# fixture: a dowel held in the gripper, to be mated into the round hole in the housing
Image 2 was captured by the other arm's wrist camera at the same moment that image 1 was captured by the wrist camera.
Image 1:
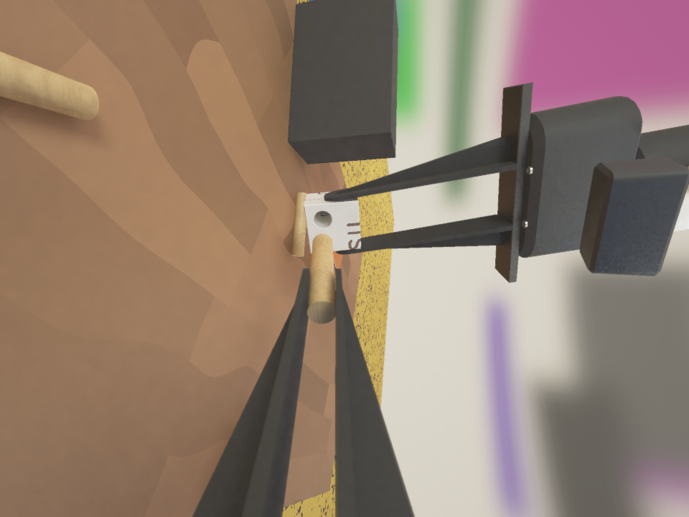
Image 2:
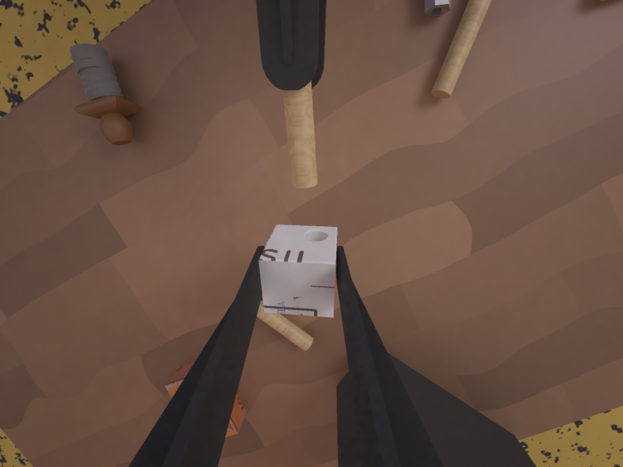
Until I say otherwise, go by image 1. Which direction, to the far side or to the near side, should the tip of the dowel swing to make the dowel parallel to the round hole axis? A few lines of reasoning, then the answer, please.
If it were straight, the dowel would be seen about 23° from end-on
It's seen about 26° from end-on
Its back end leans 26 - 23 = 3° to the far side, so its tip points to the near side
=> Far side
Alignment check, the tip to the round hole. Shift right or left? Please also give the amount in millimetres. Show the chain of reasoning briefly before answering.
Tip at (322, 242), round hole at (322, 219)
Gap along the axis ≈ 26.8 mm
Pushed straight in, it lands at (323, 227)
Its miss has a component of 0.9 px right
Scale that way ≈ 1.52 px/mm
Offset = 0.9 / 1.52 = 0.6 mm
=> Left, 0.6 mm
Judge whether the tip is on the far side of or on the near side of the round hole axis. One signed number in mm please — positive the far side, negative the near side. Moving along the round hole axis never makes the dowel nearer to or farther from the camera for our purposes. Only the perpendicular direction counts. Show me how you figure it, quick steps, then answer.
Image 1: tip at (322, 242), round hole at (322, 219)
Image 2: tip at (305, 184), round hole at (316, 235)
Let g be the gap along the axis, d the offset away from image 1's camera, and s the offset to the right in image 1
s ≈ 0.6 mm
In image 1 it looks 13.3 mm out along the axis: 0.31 g + 0.95 d = 13.3
In image 2 it looks 23.9 mm out along the axis: 0.88 g + 0.12 d - 0.46 s = 23.9
Solving: g = 26.8 mm, d = 5.3 mm
=> 5.3
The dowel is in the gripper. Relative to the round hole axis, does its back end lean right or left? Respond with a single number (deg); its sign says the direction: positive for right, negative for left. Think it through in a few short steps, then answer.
Tip at (322, 242)
50 mm back along its center line: (322, 293)
If it were straight, that would be at (320, 287)
The difference has a component of 2.2 px right
At about 2.32 px/mm, that's 2.2 / 2.32 = 0.9 mm
Its back end leans asin(0.9 / 50) = 1° that way, so its tip points left
=> 1
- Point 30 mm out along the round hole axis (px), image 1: (321, 236)
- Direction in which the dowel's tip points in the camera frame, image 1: [-0.06, -0.49, 0.87]
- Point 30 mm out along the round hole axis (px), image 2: (316, 177)
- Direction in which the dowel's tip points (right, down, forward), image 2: [0.07, 0.88, 0.47]
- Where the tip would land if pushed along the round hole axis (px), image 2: (305, 234)
